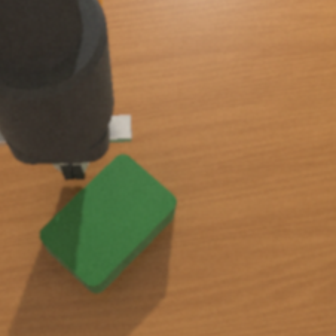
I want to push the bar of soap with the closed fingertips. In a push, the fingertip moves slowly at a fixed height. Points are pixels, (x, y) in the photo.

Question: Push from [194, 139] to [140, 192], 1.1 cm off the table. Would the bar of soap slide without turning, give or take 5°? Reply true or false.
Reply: true
